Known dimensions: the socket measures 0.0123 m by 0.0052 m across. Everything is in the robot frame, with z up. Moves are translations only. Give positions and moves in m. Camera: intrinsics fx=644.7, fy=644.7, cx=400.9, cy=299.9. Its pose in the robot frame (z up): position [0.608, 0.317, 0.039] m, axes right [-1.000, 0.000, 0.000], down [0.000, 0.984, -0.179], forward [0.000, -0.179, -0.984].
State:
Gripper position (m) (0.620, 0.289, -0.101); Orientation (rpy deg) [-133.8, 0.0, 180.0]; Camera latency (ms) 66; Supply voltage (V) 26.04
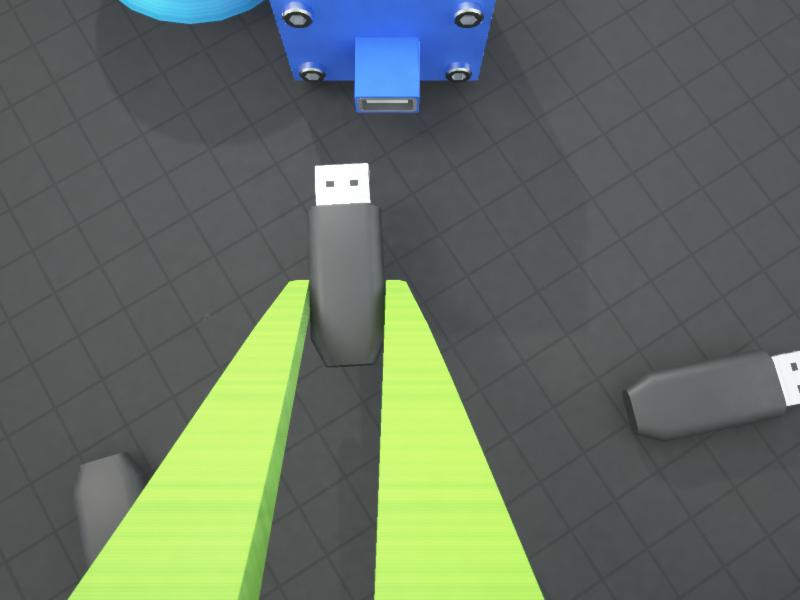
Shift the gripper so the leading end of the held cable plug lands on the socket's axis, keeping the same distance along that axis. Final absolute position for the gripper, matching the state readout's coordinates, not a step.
(0.610, 0.289, -0.103)
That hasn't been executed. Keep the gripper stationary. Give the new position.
(0.620, 0.289, -0.101)
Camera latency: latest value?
66 ms
